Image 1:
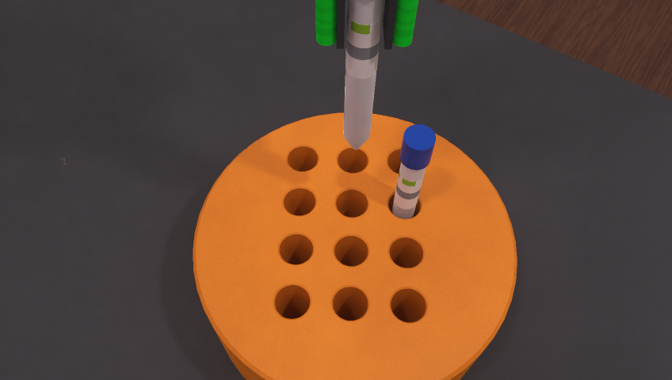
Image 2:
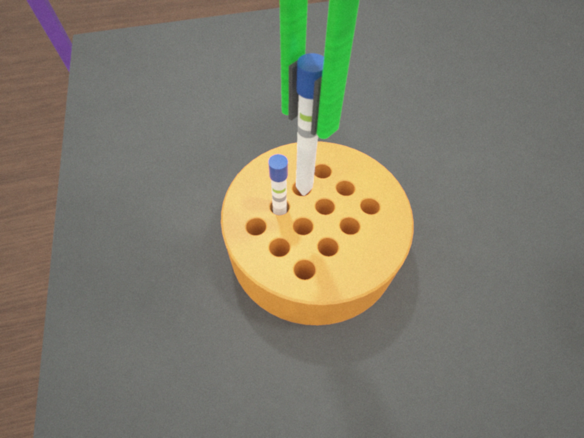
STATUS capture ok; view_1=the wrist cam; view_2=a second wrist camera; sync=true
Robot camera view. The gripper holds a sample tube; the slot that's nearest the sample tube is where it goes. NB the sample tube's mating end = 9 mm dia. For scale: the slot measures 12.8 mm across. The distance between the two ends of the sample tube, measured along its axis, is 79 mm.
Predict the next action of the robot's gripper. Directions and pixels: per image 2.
It's lined up and straight, so slide it straight in.
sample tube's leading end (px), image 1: [355, 147]
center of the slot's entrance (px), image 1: [352, 202]
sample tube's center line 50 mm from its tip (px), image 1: [363, 38]
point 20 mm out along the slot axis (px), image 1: [353, 175]
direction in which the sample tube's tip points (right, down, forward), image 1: [-0.01, 0.52, 0.85]
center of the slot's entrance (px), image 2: [303, 225]
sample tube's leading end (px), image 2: [303, 193]
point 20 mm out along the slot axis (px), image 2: [304, 208]
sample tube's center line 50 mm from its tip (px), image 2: [308, 124]
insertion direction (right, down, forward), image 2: [-0.01, 0.52, 0.85]
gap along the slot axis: 36 mm
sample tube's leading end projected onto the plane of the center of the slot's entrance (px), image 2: [301, 227]
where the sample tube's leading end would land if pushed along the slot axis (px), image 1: [352, 199]
